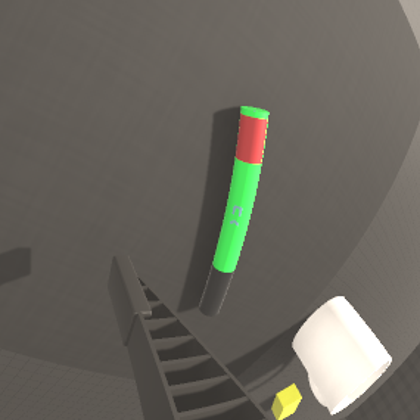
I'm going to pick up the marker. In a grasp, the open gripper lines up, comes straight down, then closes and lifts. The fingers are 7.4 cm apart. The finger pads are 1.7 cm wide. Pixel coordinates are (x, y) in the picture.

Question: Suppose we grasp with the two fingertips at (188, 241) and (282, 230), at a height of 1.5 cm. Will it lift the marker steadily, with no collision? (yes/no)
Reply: no
